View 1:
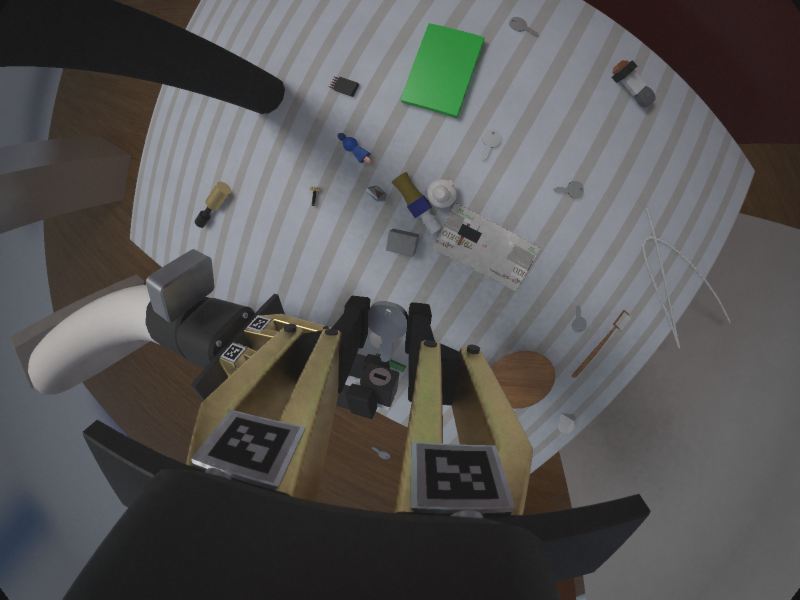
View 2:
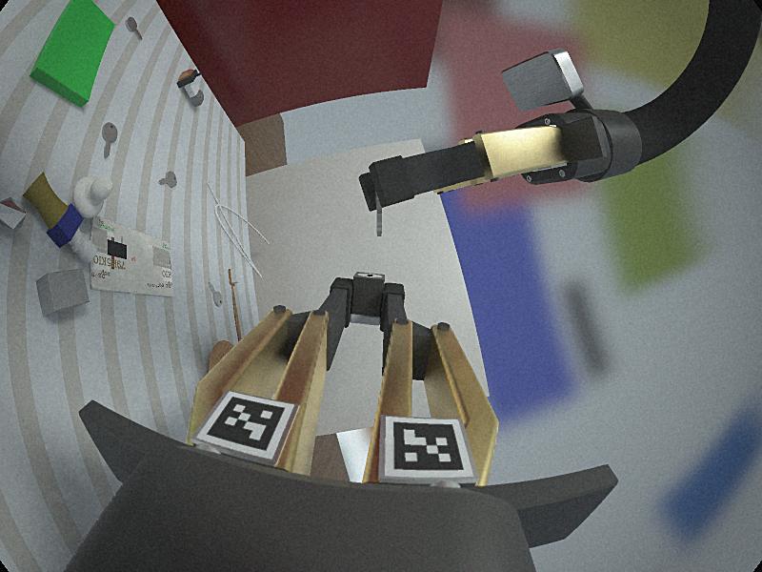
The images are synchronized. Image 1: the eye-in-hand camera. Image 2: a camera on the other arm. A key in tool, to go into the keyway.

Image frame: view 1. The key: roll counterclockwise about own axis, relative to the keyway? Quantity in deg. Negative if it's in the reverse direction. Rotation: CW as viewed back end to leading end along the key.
4

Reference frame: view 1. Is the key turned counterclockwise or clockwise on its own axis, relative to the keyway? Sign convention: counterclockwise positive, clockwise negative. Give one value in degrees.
4

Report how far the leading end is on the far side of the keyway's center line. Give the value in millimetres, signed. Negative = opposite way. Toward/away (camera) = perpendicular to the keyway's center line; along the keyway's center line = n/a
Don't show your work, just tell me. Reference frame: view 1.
-4

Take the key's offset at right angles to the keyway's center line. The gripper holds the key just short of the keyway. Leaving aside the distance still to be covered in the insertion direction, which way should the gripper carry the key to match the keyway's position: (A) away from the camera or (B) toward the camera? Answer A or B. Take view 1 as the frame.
A

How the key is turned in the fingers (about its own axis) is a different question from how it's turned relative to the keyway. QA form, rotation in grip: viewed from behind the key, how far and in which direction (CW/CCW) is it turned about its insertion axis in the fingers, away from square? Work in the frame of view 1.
11° CW

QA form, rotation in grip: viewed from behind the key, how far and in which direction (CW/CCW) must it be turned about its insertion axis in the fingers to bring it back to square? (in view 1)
11° CCW

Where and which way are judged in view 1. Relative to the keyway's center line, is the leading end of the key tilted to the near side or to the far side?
Near side

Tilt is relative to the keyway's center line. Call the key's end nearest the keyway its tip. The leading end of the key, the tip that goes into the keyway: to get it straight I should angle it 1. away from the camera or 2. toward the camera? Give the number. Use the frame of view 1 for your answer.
1
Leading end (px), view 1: (384, 360)
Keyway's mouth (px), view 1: (380, 376)
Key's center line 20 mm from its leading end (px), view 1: (386, 332)
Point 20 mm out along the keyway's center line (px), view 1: (381, 356)
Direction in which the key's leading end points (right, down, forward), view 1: [-0.09, 0.82, 0.56]
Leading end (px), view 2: (379, 236)
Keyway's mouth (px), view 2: (369, 275)
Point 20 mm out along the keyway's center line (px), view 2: (373, 237)
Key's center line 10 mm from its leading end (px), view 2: (379, 217)
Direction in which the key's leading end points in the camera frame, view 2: [0.00, 0.98, 0.19]
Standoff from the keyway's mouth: 21 mm
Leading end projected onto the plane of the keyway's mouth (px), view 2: (375, 275)
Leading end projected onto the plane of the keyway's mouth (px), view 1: (382, 381)
